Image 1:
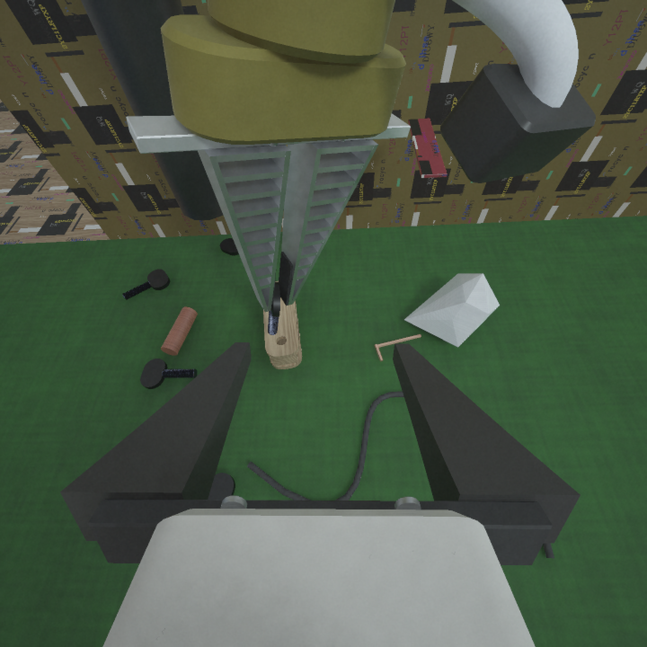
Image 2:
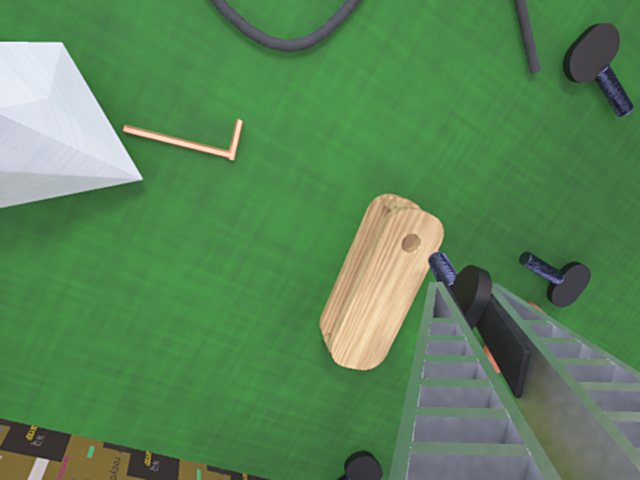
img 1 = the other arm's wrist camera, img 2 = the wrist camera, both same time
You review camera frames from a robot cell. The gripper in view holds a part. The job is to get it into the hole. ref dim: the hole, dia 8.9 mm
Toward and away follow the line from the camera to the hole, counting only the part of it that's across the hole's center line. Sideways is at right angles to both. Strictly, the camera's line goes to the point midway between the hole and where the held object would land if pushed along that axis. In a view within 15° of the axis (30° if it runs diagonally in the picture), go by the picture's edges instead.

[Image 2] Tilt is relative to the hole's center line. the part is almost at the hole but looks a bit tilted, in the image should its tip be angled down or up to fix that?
its tip should be angled down.
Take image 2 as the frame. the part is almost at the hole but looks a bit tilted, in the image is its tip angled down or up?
its tip is angled up.
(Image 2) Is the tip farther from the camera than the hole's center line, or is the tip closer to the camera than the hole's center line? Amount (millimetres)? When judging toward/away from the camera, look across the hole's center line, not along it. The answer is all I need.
farther, 4 mm
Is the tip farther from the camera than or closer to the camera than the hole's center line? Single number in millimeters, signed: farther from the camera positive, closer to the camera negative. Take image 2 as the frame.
+4
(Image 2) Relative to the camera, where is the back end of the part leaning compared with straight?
Toward the camera
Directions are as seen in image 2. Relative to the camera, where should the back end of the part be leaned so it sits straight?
Away from the camera
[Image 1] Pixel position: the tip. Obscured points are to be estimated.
(272, 331)
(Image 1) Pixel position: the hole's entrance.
(281, 340)
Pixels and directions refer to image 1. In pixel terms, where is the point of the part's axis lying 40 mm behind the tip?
(275, 296)
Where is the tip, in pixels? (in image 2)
(437, 259)
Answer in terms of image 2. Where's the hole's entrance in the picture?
(411, 243)
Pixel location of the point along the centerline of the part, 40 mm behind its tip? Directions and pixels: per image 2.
(464, 309)
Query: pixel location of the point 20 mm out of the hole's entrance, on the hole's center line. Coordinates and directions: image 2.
(431, 261)
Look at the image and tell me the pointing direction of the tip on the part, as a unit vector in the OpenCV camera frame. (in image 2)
[0.02, -0.36, 0.93]
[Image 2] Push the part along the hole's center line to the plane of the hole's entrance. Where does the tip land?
(420, 245)
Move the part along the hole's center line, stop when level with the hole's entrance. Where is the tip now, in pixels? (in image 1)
(276, 341)
